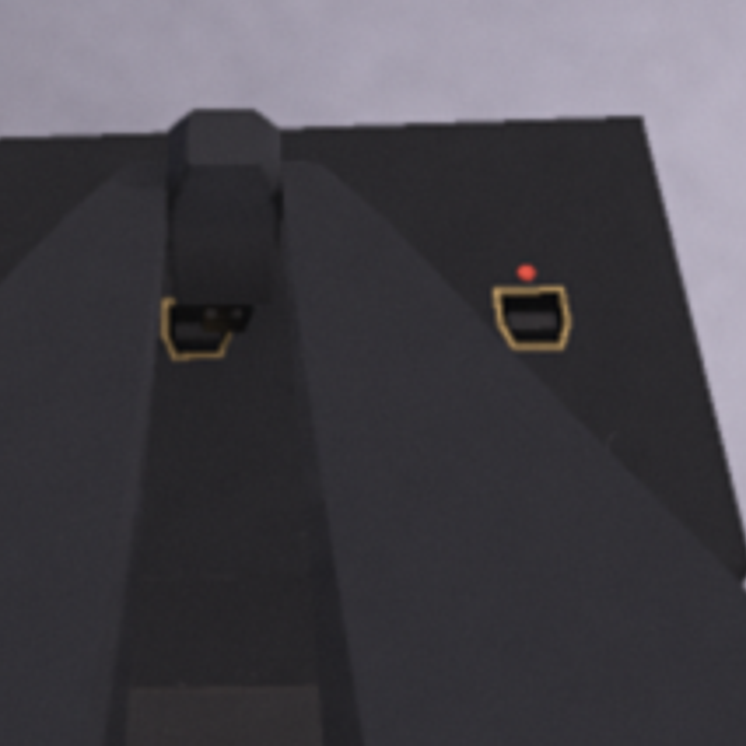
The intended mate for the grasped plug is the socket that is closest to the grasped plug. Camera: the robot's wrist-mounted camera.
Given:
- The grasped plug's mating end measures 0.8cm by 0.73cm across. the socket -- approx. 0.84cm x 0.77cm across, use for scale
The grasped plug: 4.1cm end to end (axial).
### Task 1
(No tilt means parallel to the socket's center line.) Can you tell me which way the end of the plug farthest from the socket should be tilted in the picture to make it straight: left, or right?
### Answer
Left
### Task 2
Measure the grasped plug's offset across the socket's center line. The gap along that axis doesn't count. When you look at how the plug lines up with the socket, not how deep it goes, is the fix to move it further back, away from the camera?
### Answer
No
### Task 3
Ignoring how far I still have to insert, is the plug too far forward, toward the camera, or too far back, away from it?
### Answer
It's too far back.
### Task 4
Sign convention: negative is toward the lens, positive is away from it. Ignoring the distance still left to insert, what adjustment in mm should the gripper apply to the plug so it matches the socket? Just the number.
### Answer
-1
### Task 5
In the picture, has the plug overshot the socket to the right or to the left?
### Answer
It has overshot to the right.
